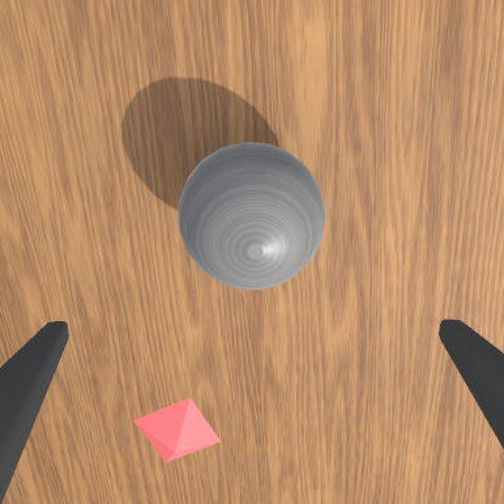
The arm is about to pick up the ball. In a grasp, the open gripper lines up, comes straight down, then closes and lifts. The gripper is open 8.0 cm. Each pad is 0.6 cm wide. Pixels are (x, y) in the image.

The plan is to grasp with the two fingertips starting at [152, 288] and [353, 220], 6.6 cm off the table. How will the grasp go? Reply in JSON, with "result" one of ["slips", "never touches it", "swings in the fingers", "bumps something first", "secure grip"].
{"result": "never touches it"}
